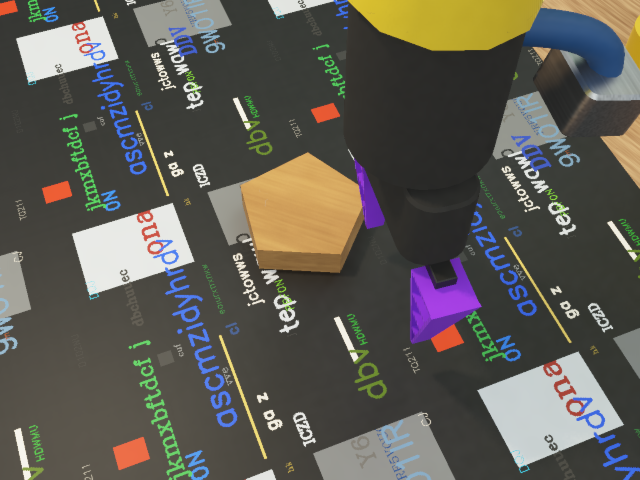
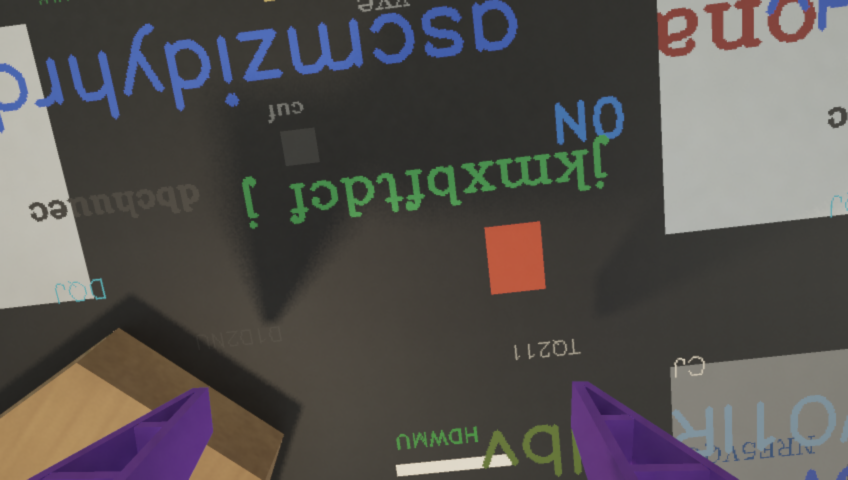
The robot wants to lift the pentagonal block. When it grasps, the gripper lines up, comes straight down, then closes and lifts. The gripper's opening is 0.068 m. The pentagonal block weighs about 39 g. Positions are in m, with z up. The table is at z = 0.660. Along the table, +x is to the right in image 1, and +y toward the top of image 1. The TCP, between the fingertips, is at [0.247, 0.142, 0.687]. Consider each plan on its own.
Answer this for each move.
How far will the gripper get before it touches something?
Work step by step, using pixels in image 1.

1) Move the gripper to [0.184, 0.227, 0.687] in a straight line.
Path of the gripper's tip: [396, 279] to [278, 151]
Height above the table: 0.027 m to 0.027 m
Nothing is in the way.
Answer: All the way

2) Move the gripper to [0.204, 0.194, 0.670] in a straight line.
Path of the gripper's tip: [396, 279] to [313, 215]
Height above the table: 0.027 m to 0.010 m
After 0.034 m, a finger hits the pentagonal block at [327, 199].
Answer: About 0.034 m
